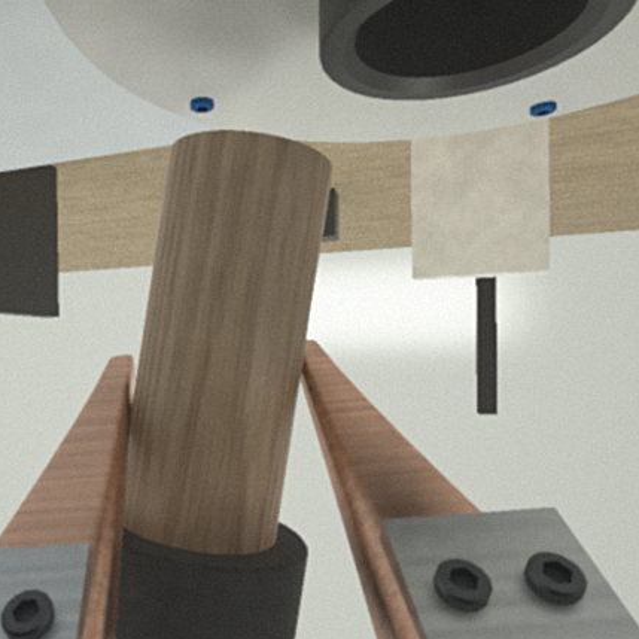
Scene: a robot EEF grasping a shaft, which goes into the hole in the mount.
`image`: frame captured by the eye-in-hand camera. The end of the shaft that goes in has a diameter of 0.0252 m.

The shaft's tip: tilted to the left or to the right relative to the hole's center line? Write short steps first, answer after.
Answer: Tip at [250, 162]
50 mm back along its center line: [202, 480]
If it were straight, that would be at [254, 483]
The difference has a component of 49.7 px to the left
At about 6.29 px/mm, that's 49.7 / 6.29 = 7.9 mm
Its rear end leans asin(7.9 / 50) = 9° that way, so its tip points to the right
=> Right
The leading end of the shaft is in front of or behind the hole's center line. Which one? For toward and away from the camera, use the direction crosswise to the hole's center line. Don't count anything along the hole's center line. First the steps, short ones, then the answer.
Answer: Tip at [250, 162], hole at [463, 40]
Gap along the axis ≈ 9.1 mm
Pushed straight in, it lands at [249, 104]
Its miss has a component of 34.4 px away from the viewer
Scale that way ≈ 3.25 px/mm
Offset = 34.4 / 3.25 = 10.6 mm
=> Behind
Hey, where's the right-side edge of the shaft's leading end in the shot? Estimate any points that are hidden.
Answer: [332, 167]
